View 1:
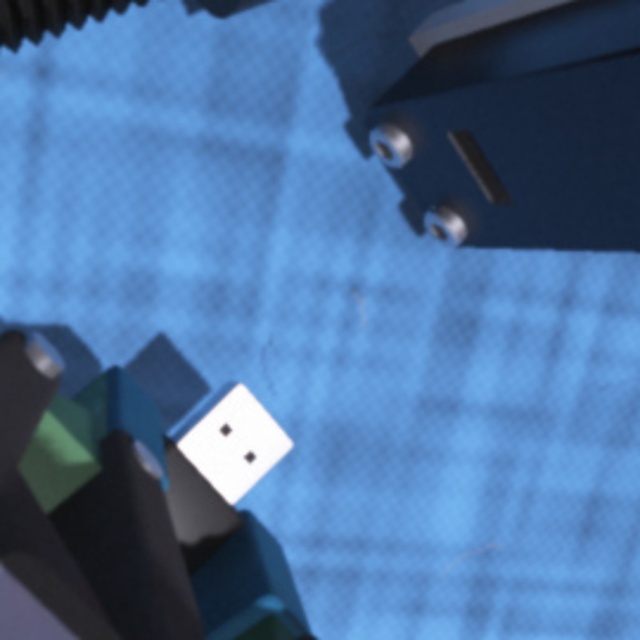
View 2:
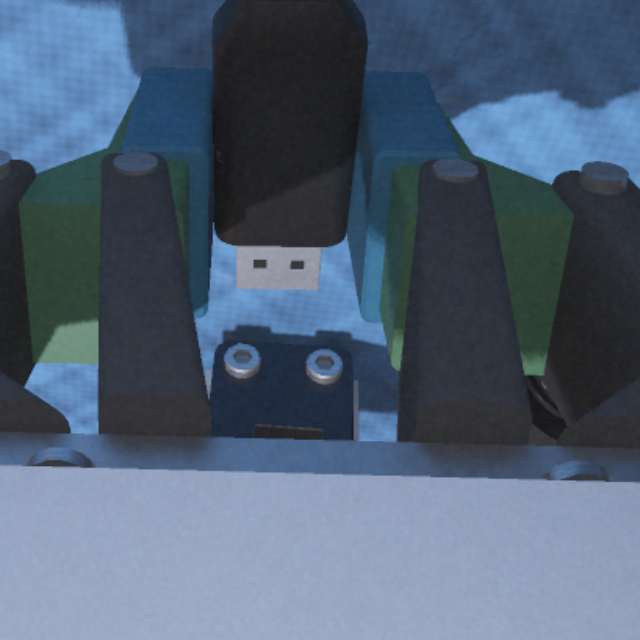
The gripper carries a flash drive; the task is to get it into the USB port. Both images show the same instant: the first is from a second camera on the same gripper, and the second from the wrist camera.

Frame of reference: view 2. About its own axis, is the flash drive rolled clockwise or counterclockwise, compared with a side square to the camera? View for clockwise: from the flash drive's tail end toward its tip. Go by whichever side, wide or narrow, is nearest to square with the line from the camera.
Counterclockwise
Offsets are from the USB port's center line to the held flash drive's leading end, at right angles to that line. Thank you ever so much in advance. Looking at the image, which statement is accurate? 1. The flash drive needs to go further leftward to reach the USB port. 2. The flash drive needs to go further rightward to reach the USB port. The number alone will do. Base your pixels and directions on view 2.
2
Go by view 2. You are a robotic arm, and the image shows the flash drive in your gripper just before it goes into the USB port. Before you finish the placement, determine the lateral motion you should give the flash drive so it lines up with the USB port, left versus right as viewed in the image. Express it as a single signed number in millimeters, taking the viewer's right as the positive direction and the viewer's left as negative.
+3.4 mm
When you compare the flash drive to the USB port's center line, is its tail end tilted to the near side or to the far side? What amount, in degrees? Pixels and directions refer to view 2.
0°
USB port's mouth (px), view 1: (480, 168)
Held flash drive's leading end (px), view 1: (262, 411)
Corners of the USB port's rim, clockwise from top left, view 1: (446, 132), (468, 128), (515, 204), (492, 205)
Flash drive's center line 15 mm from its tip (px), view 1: (183, 488)
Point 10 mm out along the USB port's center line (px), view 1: (425, 221)
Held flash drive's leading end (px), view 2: (277, 278)
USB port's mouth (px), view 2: (287, 438)
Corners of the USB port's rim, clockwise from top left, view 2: (253, 423), (322, 429), (322, 453), (251, 447)
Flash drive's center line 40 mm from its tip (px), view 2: (287, 59)
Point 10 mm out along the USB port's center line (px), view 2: (290, 406)
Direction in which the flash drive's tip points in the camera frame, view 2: [0.01, 0.73, 0.69]
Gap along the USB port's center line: 42.9 mm
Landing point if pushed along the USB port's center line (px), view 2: (268, 437)
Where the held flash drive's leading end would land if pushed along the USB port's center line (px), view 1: (494, 188)
